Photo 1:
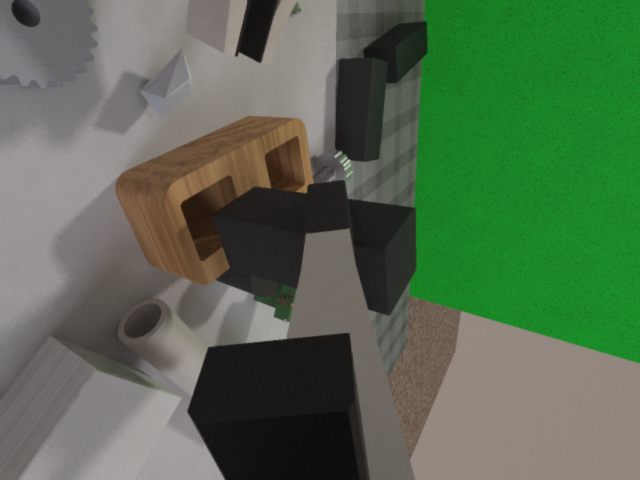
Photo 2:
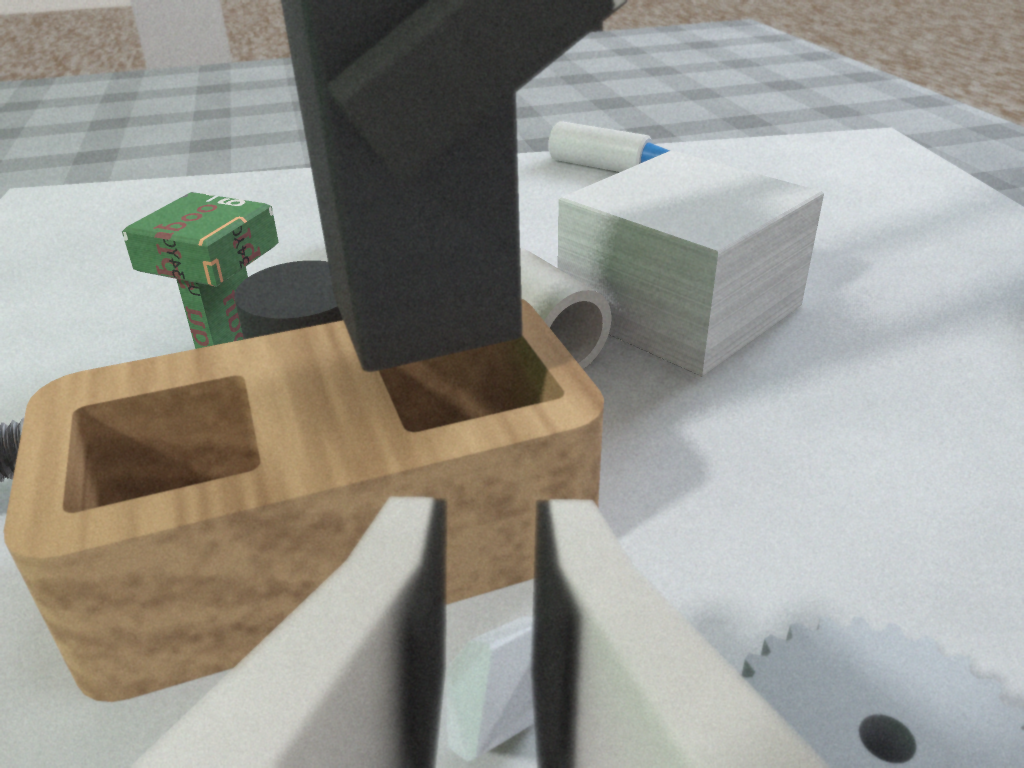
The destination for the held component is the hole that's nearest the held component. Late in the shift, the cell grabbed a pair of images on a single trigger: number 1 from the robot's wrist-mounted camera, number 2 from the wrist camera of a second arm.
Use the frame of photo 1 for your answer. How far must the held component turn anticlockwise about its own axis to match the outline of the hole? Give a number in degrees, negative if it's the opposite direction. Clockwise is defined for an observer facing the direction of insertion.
0
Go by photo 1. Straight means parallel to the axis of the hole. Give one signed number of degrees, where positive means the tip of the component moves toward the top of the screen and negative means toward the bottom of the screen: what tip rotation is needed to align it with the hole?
2
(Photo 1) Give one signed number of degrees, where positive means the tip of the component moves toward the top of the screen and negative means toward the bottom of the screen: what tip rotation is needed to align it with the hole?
2
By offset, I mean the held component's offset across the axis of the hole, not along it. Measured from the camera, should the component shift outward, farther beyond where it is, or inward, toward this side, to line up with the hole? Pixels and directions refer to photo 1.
Inward
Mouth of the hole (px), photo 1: (216, 217)
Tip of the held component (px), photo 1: (243, 227)
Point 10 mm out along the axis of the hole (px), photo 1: (232, 221)
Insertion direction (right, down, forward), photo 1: [-0.84, -0.21, 0.50]
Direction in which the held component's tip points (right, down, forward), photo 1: [-0.85, -0.17, 0.50]
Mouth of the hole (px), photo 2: (463, 371)
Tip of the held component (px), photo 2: (424, 314)
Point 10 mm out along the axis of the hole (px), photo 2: (460, 325)
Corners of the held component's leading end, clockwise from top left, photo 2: (332, 293), (474, 264), (525, 337), (364, 373)
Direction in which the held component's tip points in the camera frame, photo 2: [0.03, 0.80, 0.59]
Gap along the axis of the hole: 10.3 mm
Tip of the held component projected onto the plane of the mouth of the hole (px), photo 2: (428, 361)
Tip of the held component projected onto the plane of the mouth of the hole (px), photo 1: (227, 223)
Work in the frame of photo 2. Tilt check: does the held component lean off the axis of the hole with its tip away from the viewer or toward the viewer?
Away
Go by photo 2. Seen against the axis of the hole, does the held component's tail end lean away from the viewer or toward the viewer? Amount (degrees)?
Toward, 2 degrees
